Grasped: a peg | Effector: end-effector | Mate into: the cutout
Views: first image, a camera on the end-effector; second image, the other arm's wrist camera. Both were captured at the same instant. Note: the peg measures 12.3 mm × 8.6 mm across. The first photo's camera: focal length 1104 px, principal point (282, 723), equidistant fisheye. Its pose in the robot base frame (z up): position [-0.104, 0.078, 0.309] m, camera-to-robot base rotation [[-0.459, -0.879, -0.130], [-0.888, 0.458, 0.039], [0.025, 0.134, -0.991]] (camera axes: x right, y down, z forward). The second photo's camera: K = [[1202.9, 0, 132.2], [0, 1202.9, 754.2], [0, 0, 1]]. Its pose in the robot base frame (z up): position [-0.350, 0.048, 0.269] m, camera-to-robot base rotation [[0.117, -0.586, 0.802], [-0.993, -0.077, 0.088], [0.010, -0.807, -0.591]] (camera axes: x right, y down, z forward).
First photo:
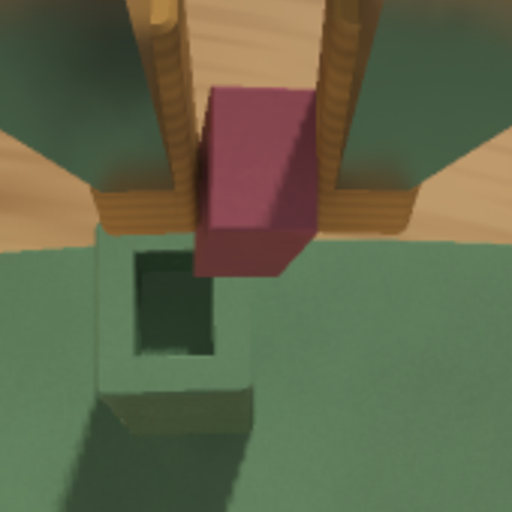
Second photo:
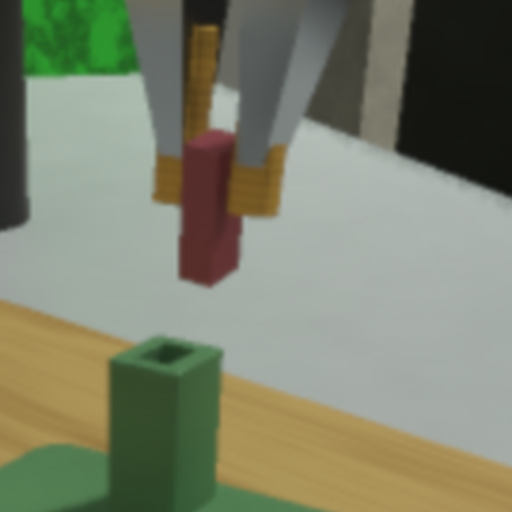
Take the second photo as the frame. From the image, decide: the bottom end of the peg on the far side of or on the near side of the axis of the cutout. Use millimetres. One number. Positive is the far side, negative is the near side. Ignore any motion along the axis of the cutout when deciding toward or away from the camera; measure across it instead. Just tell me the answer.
-0.2
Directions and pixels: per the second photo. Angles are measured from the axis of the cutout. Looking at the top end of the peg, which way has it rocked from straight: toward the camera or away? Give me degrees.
Toward the camera, 10°
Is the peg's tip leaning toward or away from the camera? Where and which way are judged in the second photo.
It's leaning away from the camera.
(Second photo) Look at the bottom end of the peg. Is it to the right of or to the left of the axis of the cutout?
Right
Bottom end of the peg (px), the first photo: (236, 220)
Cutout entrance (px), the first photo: (172, 302)
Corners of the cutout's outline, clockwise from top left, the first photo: (133, 252), (212, 250), (213, 354), (133, 357)
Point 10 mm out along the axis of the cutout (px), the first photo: (166, 281)
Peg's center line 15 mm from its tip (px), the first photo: (249, 191)
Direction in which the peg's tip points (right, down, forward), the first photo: [-0.12, -0.27, 0.96]
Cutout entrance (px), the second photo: (166, 353)
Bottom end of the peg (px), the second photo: (208, 274)
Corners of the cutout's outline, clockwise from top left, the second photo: (133, 357), (163, 342), (197, 349), (168, 364)
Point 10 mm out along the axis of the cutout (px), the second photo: (167, 309)
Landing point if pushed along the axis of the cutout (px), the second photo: (204, 354)
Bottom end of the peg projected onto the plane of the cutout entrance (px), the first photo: (238, 266)
